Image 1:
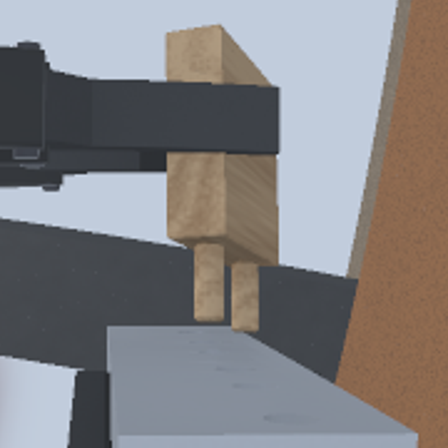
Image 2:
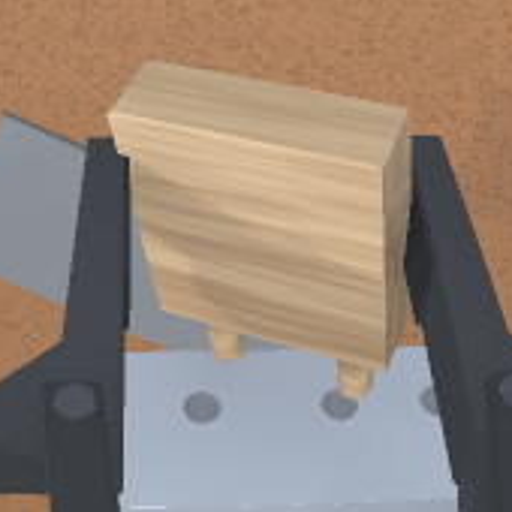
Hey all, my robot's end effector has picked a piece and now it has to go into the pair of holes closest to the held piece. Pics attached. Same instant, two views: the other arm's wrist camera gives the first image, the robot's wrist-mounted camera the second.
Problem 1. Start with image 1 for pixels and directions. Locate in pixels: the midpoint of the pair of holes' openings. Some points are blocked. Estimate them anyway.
[197, 336]

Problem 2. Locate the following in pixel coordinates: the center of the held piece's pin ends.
[228, 326]

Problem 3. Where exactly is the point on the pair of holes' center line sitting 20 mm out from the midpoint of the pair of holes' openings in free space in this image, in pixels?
[198, 242]

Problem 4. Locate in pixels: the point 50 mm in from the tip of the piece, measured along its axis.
[225, 99]

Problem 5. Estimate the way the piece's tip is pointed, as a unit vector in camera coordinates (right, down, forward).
[-0.01, 1.00, -0.01]

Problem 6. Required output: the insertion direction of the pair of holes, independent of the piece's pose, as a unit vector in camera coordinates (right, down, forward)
[0.00, 0.99, 0.16]

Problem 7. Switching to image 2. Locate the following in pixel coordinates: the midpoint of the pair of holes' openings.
[271, 406]

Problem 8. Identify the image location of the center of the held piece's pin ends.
[291, 368]

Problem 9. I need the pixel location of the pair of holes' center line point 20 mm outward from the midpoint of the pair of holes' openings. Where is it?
[282, 336]

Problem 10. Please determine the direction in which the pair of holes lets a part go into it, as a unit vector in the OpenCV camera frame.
[-0.01, 0.70, 0.72]

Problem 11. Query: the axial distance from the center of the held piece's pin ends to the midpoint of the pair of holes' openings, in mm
2 mm

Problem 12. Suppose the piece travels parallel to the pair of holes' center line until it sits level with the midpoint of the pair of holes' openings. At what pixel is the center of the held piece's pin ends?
[290, 376]

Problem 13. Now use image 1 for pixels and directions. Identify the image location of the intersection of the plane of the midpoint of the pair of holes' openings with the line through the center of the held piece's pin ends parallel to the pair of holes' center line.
[228, 338]

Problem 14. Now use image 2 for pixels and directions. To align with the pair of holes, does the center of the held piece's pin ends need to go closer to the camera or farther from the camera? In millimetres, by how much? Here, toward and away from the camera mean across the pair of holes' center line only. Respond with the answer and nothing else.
closer, 7 mm

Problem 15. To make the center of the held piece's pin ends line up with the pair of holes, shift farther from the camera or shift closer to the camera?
closer

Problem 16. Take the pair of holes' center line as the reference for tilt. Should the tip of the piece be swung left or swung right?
It should be swung left.

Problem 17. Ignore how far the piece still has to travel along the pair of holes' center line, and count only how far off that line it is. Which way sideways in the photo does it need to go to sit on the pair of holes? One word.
left

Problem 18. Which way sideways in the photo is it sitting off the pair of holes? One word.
right

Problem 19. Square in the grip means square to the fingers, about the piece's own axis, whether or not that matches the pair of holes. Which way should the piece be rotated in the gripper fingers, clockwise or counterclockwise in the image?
Counterclockwise

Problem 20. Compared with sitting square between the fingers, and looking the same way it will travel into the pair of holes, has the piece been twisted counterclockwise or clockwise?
clockwise

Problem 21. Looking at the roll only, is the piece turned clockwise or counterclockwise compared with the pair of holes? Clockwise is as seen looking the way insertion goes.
clockwise

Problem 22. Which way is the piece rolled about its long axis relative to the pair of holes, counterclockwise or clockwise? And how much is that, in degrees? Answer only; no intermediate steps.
clockwise, 27 degrees

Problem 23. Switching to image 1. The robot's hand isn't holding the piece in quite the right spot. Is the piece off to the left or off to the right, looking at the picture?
It's off to the right.

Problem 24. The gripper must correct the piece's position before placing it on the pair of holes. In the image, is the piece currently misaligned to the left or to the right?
To the right
